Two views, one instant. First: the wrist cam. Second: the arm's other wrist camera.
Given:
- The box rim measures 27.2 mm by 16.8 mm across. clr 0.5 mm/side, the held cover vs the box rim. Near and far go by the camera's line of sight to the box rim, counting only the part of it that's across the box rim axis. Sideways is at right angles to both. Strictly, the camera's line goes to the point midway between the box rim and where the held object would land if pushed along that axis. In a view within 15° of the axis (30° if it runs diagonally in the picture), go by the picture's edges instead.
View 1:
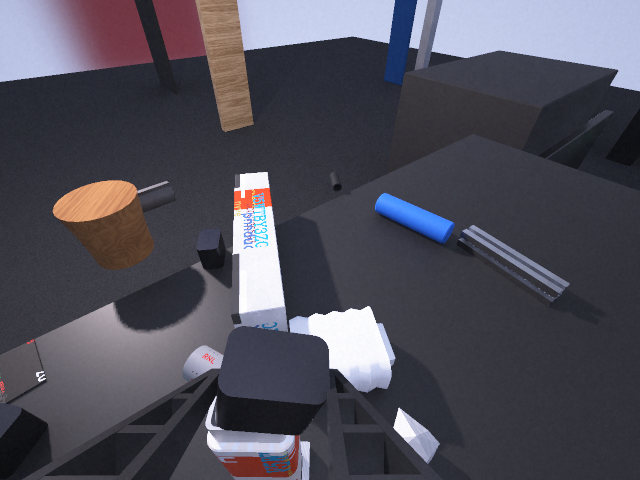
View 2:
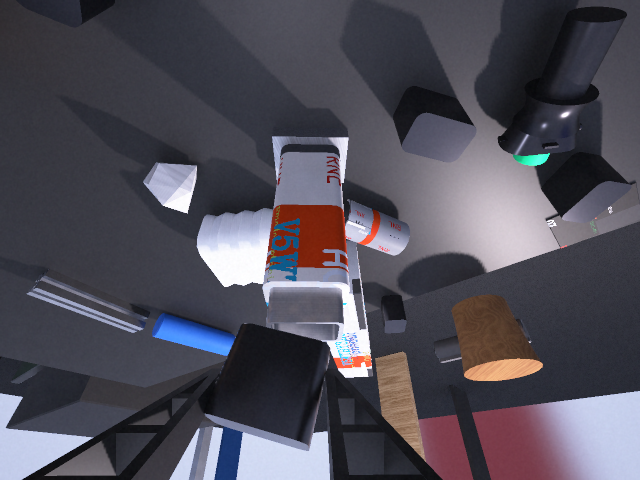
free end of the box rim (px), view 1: (247, 404)
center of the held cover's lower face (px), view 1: (265, 399)
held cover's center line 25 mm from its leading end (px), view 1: (276, 367)
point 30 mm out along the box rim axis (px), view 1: (233, 364)
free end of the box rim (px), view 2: (305, 332)
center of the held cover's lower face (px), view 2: (286, 343)
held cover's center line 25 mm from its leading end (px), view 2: (260, 422)
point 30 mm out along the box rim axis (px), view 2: (302, 429)
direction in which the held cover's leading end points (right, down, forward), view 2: [0.24, -0.74, 0.63]
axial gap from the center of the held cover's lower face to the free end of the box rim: 3.9 mm
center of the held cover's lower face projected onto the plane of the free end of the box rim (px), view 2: (287, 332)
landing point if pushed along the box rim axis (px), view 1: (266, 403)
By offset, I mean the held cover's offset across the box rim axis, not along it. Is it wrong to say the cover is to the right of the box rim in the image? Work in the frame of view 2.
Yes
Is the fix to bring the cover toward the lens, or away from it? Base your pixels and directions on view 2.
Toward the lens, 0.7 mm.
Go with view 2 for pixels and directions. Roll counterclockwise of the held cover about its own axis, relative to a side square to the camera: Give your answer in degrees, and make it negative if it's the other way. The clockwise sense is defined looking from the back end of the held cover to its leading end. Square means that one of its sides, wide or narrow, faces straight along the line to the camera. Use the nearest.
+11
